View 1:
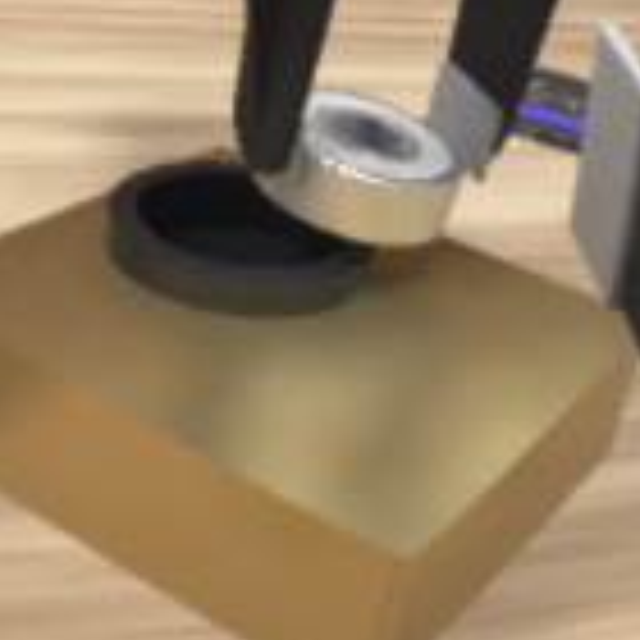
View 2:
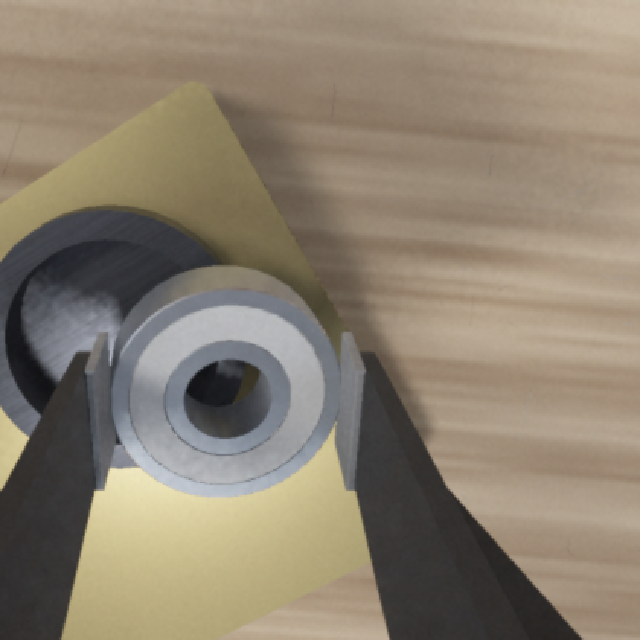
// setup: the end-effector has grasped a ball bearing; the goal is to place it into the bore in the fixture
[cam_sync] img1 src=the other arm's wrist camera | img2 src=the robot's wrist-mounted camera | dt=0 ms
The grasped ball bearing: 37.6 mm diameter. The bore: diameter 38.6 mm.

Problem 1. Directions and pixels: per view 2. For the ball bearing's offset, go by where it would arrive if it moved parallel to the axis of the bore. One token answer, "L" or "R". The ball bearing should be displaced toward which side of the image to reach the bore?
L
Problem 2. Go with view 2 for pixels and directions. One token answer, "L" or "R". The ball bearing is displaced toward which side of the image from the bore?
R
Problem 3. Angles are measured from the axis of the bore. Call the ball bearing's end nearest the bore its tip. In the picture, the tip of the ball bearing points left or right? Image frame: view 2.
left
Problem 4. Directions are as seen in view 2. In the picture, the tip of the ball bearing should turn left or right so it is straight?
right
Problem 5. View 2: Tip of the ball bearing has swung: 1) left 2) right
1
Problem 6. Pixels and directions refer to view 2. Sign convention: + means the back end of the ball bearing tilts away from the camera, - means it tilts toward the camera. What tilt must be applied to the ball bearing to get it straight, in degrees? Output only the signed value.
-3
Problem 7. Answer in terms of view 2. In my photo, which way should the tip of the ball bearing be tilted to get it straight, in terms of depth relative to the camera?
Away from the camera
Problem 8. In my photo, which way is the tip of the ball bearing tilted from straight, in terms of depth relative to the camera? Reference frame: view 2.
Toward the camera
